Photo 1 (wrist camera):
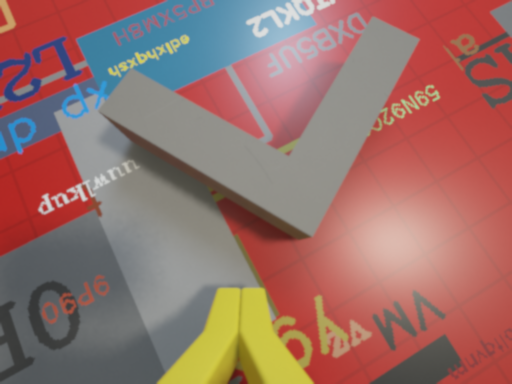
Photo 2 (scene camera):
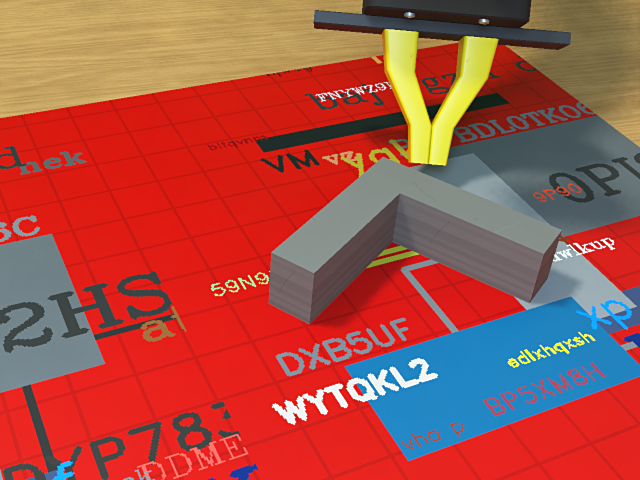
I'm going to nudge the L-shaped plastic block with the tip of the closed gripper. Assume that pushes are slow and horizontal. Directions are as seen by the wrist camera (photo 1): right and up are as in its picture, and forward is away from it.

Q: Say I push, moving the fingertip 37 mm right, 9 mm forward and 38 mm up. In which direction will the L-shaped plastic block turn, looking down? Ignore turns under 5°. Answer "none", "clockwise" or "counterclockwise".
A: counterclockwise

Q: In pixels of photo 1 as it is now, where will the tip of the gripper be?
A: (334, 197)
